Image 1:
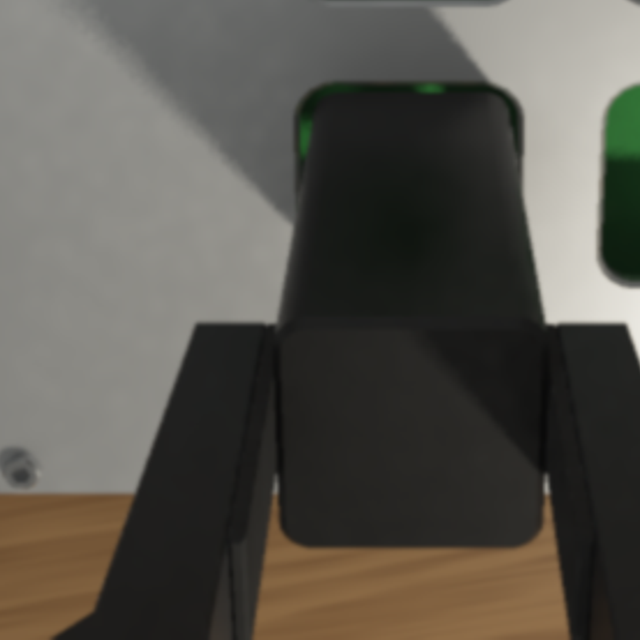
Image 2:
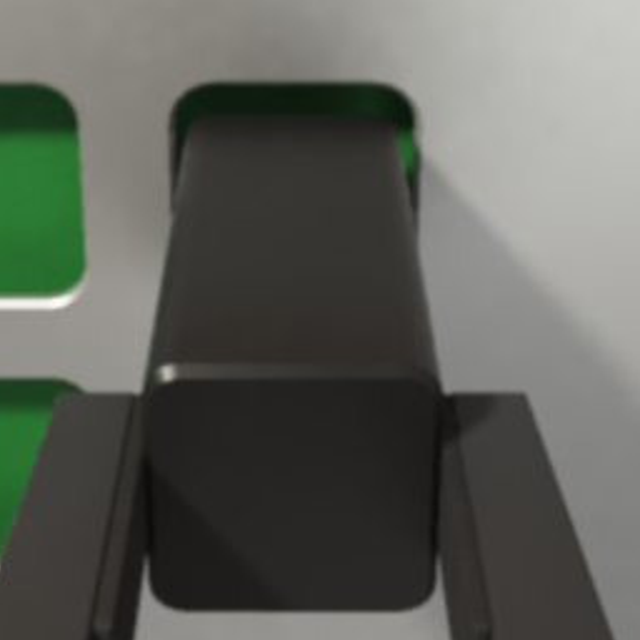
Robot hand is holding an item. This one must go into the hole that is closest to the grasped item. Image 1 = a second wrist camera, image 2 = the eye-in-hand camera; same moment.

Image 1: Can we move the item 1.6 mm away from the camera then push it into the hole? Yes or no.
Yes. It's already straight, so go ahead.
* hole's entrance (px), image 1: (409,187)
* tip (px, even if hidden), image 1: (411,179)
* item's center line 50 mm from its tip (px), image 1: (411,346)
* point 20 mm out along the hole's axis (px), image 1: (408,246)
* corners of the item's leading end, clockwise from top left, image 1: (319,95), (502,95), (498,259), (323,259)
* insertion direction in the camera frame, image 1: [0.00, -0.31, 0.95]
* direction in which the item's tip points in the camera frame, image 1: [0.00, -0.31, 0.95]
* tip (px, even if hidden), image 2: (292,207)
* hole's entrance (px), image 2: (294,197)
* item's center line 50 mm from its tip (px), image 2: (292,393)
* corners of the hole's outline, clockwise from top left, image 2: (172,87), (417,87), (410,302), (178,302)
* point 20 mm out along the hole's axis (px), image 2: (295,260)
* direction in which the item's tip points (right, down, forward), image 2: [0.00, -0.34, 0.94]
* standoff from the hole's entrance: 0.1 mm
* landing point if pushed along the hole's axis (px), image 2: (292,207)
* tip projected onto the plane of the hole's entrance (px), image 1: (411,178)
